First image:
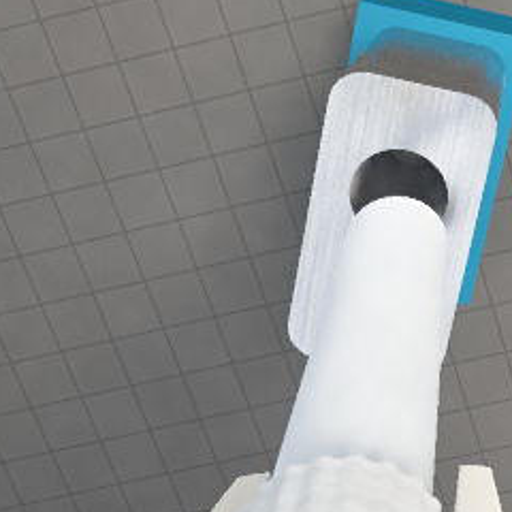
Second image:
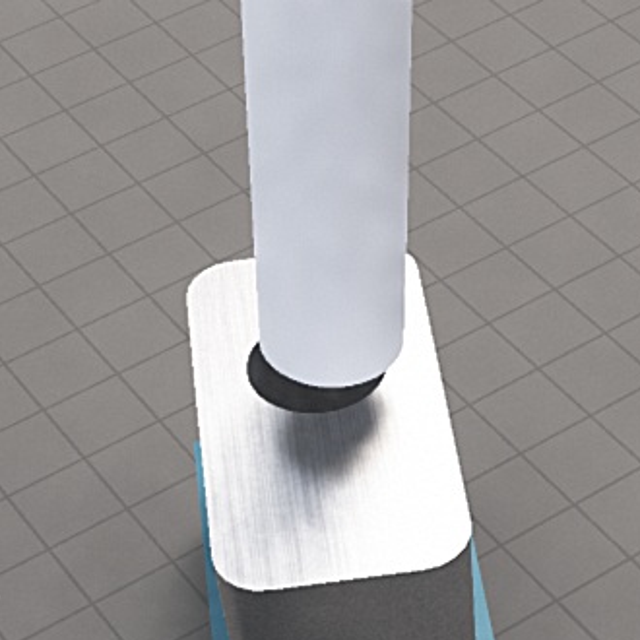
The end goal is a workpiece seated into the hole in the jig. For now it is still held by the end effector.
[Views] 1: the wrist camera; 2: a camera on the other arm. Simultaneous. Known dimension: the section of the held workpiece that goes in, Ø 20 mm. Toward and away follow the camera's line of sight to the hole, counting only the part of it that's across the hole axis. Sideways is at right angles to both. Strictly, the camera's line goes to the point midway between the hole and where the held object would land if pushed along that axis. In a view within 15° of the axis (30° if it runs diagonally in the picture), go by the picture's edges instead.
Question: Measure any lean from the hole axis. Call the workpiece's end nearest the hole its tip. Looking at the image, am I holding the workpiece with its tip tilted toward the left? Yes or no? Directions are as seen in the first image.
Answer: Yes
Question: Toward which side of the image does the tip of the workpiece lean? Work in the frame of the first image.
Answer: Left
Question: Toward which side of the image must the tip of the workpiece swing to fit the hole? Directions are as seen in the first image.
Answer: Right
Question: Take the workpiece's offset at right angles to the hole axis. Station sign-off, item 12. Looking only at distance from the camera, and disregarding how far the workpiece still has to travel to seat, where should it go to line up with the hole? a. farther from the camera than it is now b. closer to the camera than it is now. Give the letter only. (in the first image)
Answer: b
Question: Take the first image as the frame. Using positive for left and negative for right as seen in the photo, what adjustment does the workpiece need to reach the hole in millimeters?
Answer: +3.0 mm
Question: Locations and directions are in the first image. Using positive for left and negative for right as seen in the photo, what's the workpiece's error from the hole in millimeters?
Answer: -3.0 mm
